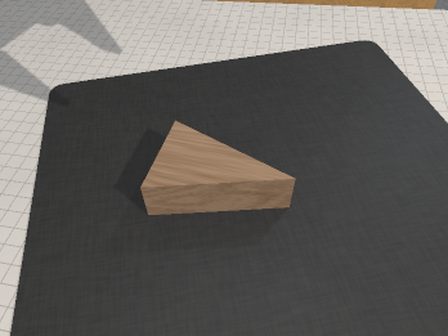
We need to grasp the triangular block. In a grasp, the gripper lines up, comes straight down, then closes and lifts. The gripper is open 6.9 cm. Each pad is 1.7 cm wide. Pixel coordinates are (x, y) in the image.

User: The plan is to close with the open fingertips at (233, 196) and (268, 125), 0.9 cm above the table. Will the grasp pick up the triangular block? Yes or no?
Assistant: No
